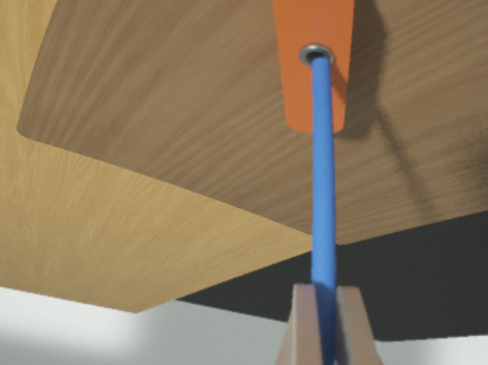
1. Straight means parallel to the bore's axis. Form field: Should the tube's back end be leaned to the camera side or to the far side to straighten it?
The back end should be leaned 6° to the far side.

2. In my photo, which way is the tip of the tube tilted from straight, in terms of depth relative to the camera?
Away from the camera

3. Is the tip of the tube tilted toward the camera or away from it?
away

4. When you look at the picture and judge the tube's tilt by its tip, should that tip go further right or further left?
The tip should go further right.

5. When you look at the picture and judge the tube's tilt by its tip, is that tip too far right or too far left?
The tip is too far left.

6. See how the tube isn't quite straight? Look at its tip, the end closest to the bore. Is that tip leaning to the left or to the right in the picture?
Left

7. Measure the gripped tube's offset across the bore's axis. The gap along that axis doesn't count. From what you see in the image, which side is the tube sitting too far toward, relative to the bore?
The right

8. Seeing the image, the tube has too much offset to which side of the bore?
The right

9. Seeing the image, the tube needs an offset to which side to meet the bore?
The left
